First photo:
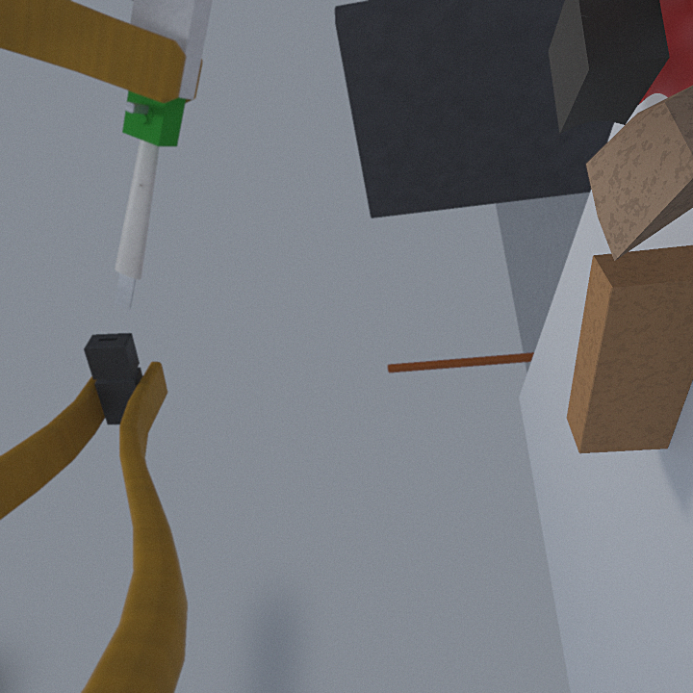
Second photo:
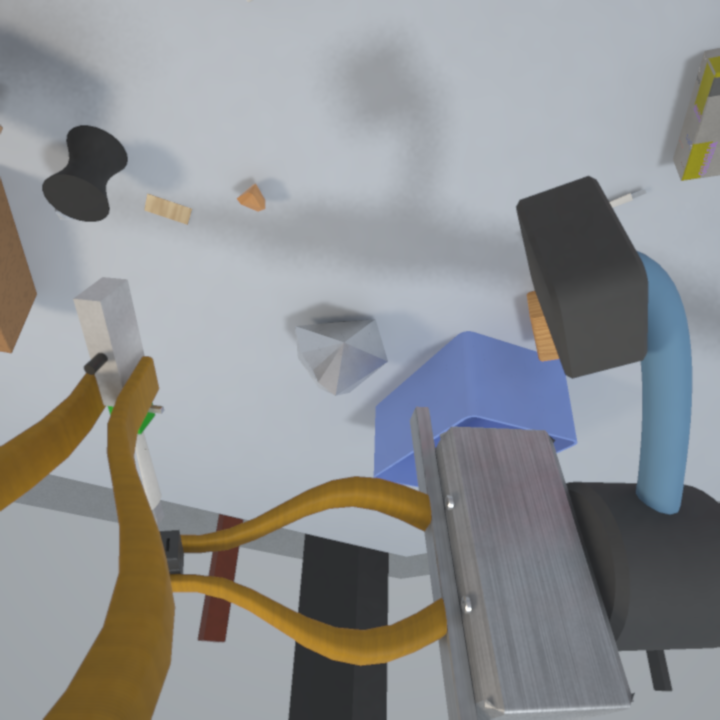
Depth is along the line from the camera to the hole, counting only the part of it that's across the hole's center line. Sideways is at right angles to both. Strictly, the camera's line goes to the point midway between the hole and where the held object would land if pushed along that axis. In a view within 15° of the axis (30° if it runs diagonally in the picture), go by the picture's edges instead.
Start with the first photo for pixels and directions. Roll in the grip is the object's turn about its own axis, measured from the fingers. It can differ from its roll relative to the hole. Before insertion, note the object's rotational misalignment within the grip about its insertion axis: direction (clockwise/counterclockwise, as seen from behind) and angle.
Clockwise, 9.5°
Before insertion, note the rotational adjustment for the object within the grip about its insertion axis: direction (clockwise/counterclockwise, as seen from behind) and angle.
Counterclockwise, 9.5°
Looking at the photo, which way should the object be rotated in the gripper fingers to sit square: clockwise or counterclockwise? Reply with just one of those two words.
counterclockwise
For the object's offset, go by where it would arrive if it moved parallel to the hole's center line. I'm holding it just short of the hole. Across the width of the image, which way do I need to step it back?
To the left.
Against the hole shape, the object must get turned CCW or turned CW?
CCW
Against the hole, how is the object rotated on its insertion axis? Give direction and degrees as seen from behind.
Clockwise 19.7°
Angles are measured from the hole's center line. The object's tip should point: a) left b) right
b
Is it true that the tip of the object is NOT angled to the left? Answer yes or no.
no
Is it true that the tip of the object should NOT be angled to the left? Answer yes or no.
yes
